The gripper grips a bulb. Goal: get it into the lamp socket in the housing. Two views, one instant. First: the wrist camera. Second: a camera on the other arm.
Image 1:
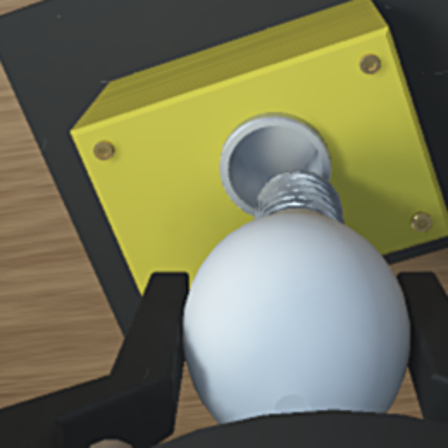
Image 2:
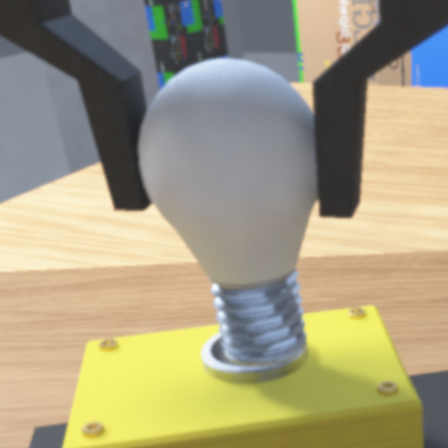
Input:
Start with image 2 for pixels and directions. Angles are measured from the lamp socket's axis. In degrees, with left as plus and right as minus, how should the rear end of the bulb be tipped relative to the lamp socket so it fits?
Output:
-1.7°

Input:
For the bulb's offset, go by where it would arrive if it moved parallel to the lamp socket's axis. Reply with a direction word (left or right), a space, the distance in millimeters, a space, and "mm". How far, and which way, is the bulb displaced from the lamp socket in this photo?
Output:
right 2.3 mm

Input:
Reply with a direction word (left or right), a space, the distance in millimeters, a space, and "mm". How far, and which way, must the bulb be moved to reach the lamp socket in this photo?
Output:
left 2.3 mm

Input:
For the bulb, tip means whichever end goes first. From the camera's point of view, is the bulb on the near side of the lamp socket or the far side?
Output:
The near side.

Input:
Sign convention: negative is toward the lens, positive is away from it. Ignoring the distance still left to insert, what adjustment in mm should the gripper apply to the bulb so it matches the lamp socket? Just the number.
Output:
7.7

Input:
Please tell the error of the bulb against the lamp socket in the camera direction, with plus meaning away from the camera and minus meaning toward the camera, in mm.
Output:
-7.7 mm
